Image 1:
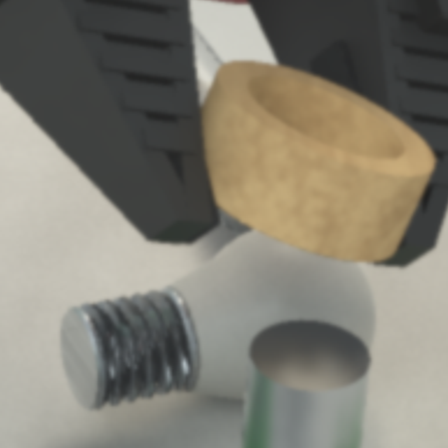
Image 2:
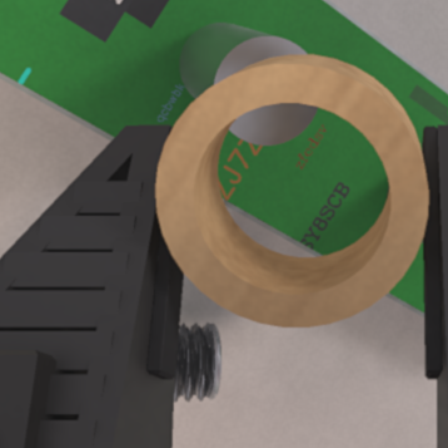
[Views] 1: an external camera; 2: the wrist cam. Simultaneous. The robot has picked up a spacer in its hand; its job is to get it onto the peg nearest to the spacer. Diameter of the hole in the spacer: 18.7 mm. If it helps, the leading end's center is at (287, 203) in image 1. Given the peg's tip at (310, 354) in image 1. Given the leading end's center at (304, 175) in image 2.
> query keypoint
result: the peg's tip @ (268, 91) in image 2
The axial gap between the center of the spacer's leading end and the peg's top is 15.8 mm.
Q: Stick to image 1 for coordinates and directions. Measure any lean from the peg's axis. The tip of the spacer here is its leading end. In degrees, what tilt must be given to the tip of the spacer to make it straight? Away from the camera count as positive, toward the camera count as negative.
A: +13°
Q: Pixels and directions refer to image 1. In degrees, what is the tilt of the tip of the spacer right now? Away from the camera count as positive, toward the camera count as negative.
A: -13°
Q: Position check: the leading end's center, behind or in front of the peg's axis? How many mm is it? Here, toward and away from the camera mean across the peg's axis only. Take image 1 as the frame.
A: behind, 5.6 mm
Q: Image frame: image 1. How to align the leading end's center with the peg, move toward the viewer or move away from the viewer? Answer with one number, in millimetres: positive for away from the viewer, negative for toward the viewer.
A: -5.6
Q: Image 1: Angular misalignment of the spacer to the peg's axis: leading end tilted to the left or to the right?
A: left
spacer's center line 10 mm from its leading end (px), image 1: (323, 123)
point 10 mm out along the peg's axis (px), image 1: (317, 279)
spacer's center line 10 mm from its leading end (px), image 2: (293, 199)
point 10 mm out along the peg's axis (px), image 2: (289, 103)
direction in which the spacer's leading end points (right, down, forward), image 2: [0.00, -0.25, 0.97]
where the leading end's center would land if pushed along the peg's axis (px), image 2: (269, 146)
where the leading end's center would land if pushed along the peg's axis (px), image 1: (276, 322)
